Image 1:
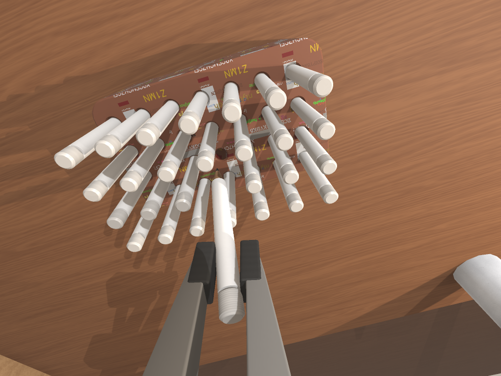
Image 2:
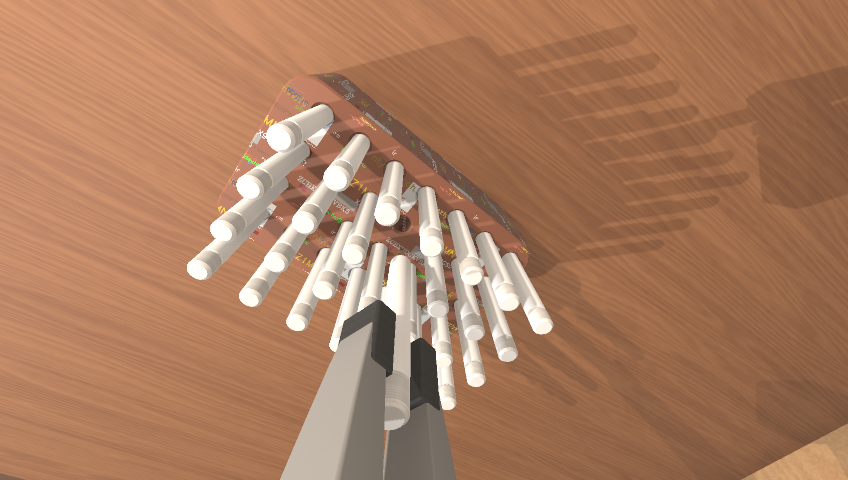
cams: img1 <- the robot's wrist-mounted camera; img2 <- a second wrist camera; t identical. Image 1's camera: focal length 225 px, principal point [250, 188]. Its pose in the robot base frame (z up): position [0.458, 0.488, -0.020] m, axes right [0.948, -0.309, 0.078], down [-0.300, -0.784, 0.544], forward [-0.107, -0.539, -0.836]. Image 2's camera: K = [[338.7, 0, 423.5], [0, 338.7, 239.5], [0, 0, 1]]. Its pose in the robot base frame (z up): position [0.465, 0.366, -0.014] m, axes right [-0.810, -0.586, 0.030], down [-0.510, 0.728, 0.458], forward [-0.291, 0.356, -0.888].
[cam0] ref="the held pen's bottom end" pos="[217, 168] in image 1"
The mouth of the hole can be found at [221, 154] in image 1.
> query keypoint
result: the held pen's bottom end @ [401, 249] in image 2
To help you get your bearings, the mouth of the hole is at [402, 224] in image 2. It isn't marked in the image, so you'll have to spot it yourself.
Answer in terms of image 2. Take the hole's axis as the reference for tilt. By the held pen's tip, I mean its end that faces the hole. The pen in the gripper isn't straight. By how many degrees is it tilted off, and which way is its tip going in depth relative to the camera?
7°, tip away from the camera
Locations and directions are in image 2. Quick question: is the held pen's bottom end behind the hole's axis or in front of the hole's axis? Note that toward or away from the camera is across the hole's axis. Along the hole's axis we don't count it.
Behind
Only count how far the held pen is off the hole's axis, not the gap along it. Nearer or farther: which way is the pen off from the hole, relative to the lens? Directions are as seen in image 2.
Farther
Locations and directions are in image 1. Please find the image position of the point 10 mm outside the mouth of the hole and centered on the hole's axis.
[220, 161]
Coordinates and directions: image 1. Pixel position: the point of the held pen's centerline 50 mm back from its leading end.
[223, 227]
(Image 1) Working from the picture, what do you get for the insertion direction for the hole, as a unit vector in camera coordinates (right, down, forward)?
[-0.08, -0.54, 0.84]
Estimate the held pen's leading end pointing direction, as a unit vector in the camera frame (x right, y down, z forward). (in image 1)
[-0.17, -0.60, 0.78]
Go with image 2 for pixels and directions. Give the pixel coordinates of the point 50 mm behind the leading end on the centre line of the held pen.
[397, 310]
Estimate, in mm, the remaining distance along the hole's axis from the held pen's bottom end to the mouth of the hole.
22.1 mm
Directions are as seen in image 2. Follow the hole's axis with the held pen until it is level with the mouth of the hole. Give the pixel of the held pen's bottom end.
[402, 228]
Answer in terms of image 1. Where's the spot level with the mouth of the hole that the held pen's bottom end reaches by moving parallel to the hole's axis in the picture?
[218, 153]
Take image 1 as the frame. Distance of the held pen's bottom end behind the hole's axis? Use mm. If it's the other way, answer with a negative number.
-0.5
